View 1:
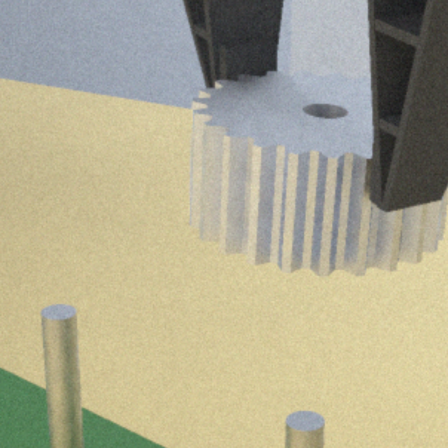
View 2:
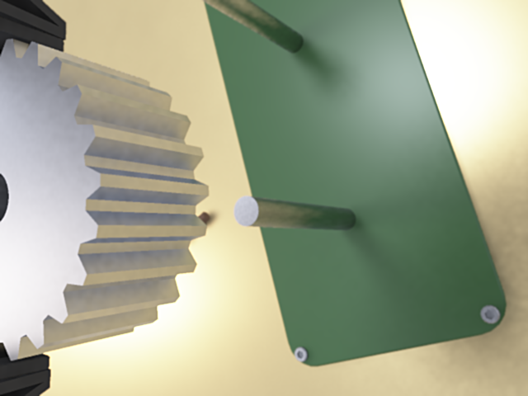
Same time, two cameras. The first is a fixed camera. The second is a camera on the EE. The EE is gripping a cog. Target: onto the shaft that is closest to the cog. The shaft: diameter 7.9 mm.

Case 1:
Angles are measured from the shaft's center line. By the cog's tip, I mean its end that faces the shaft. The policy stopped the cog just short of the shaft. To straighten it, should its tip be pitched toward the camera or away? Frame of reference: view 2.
Its tip should be pitched toward the camera.

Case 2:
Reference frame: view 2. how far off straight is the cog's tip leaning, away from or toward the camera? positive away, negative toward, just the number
+2°

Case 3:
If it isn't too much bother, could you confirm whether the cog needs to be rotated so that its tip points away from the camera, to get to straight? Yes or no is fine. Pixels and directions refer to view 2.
No

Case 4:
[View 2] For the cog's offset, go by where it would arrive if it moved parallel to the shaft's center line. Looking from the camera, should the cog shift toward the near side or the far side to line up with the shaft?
Far side

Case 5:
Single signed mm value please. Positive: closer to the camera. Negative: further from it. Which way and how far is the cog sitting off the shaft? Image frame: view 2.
0.6

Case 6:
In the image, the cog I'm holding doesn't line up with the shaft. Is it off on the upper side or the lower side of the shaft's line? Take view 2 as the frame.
lower
